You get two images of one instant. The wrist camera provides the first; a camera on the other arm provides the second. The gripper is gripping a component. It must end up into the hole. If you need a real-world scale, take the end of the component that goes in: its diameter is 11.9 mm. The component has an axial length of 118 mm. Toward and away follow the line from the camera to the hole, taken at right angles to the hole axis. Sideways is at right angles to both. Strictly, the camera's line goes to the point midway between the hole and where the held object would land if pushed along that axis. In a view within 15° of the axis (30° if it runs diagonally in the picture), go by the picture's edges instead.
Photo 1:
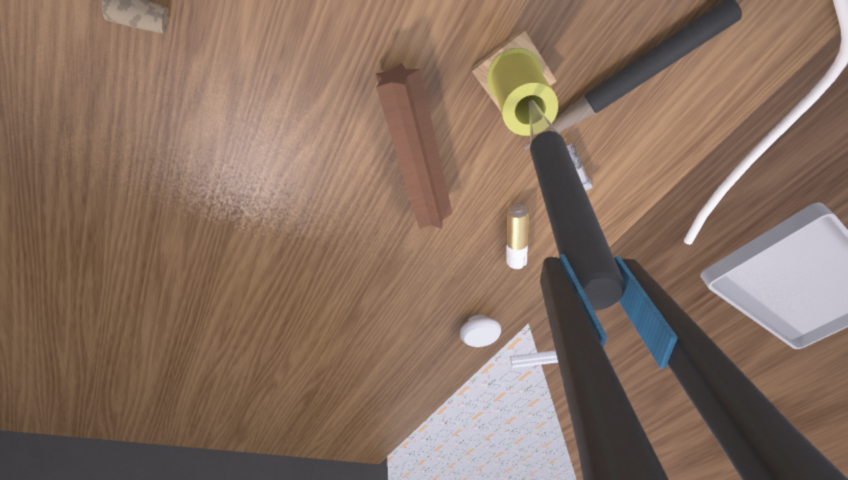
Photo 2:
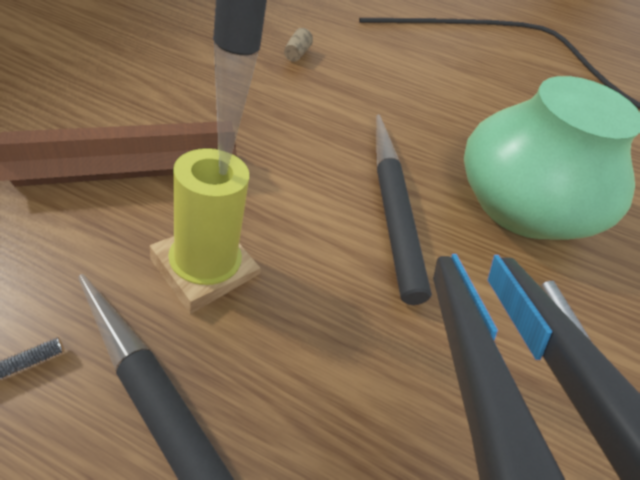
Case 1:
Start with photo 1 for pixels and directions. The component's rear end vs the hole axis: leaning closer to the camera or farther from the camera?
closer
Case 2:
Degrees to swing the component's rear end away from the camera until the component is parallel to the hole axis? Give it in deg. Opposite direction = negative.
+2
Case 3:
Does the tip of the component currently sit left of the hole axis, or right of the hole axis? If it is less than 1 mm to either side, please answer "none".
right
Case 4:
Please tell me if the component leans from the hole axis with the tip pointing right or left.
right
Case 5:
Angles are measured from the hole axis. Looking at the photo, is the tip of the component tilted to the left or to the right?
To the right.
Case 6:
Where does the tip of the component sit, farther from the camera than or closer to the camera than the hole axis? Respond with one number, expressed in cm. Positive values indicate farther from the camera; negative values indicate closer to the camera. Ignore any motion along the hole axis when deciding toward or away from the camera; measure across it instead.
-0.29
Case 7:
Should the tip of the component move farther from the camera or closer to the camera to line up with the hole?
farther
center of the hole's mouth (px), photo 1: (530, 110)
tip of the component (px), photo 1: (531, 102)
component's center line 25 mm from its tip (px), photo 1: (540, 126)
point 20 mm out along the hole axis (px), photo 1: (539, 129)
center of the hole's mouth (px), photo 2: (212, 171)
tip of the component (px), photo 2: (223, 172)
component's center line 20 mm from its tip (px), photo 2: (228, 118)
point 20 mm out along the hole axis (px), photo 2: (216, 118)
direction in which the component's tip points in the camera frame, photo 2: [-0.23, 0.71, 0.66]
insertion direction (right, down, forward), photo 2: [-0.23, 0.68, 0.70]
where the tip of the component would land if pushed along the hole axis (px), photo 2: (223, 173)
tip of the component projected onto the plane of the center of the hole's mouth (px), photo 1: (531, 102)
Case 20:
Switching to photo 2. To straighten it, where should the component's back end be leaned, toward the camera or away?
It should be leaned toward the camera.
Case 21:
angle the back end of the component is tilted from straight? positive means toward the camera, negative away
-3°
